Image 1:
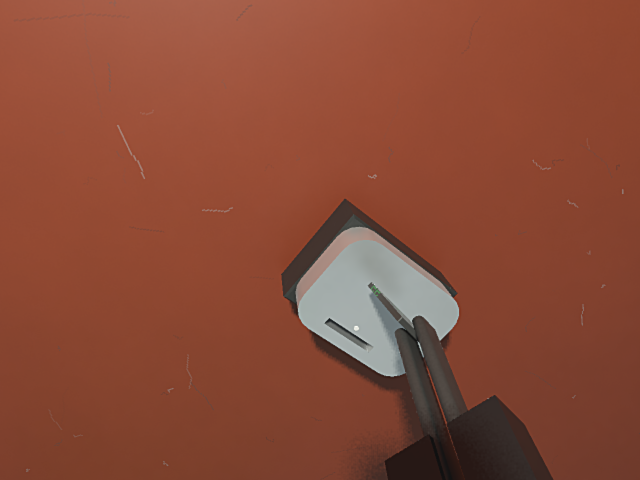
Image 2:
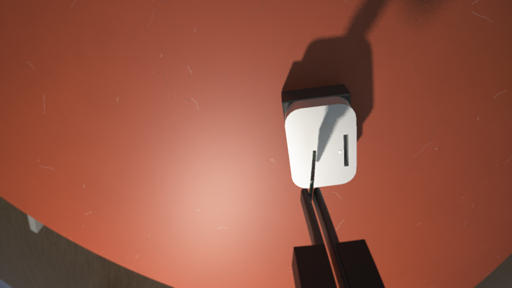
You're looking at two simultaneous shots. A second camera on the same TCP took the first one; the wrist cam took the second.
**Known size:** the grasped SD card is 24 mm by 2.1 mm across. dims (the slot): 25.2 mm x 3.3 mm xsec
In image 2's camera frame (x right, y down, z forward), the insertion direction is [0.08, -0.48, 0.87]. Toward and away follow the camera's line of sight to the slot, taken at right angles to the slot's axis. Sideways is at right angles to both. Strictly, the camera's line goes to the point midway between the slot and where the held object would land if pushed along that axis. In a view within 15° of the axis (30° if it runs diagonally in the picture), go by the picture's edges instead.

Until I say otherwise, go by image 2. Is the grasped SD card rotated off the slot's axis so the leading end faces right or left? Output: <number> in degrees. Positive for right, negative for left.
8

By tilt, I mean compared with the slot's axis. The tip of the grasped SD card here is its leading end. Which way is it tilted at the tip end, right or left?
right

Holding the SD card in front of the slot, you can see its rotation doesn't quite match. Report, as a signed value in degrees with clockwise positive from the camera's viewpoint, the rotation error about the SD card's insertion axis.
+9 degrees

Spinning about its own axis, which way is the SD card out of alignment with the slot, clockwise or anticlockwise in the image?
It's out clockwise.

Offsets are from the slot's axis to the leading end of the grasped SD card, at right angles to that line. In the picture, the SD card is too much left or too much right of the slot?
Too much left
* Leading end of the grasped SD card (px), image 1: [388, 303]
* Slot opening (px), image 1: [349, 335]
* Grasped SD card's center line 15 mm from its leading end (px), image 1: [403, 319]
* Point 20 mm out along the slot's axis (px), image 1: [358, 364]
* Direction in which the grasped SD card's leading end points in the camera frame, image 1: [-0.20, -0.28, 0.94]
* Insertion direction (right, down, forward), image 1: [-0.11, -0.39, 0.92]
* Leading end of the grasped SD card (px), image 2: [313, 165]
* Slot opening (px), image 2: [346, 150]
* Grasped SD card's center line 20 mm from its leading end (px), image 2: [311, 184]
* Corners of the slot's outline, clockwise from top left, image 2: [343, 134], [348, 134], [348, 166], [344, 166]
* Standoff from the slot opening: 9.6 mm
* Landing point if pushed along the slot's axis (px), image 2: [311, 158]
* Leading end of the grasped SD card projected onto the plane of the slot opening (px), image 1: [382, 291]

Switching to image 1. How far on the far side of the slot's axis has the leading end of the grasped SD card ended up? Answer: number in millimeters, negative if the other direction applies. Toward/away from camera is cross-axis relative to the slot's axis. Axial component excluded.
-14.3

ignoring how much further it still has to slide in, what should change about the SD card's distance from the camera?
make it farther

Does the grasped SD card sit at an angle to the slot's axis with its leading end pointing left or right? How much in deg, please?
7 deg left

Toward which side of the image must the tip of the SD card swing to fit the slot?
Right
